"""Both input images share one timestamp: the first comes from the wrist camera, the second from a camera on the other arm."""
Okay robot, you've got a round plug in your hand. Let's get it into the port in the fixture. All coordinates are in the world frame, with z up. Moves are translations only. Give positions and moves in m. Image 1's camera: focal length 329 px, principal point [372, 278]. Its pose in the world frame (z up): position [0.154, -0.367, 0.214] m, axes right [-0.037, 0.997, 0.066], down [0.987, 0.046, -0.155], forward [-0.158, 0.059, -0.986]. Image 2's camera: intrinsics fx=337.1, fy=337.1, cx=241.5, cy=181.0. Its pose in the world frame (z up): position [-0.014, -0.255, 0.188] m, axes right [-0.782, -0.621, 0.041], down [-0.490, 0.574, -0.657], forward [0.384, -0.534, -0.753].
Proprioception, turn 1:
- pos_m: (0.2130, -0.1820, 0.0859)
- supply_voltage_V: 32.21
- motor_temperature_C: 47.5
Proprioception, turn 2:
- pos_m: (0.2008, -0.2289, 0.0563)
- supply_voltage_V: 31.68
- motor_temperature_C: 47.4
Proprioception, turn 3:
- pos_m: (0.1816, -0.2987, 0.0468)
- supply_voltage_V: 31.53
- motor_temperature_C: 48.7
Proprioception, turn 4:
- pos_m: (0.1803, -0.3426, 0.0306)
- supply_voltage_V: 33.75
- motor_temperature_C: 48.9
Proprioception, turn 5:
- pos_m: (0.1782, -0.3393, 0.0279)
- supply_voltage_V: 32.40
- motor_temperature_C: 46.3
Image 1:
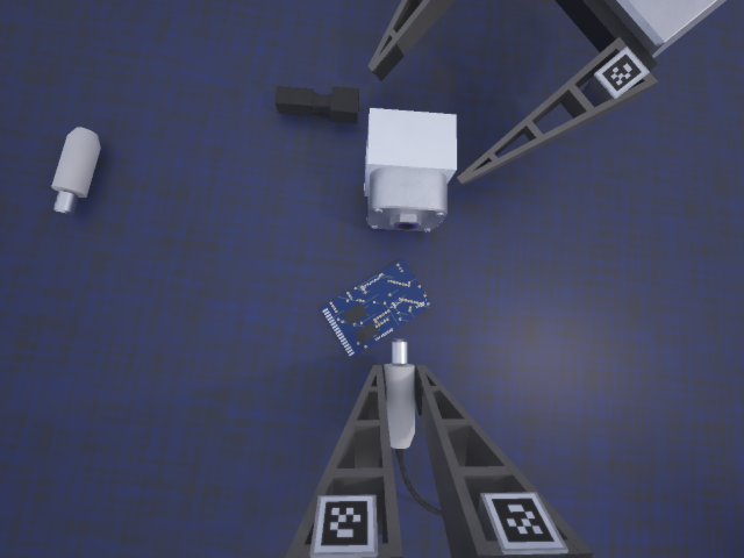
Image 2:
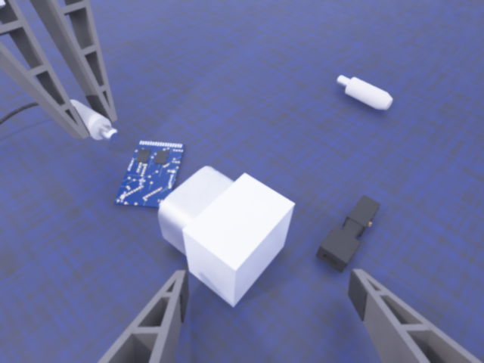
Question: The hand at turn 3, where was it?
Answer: (0.1816, -0.2987, 0.0468)
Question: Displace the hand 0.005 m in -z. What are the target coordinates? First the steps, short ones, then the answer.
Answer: Now at (0.1782, -0.3393, 0.0279)
Move by (0.0000, 0.0000, -0.0050)
x: 0.1782 + 0.0000 = 0.1782
y: -0.3393 + 0.0000 = -0.3393
z: 0.0279 - 0.0050 = 0.0229
Final answer: (0.1782, -0.3393, 0.0229)
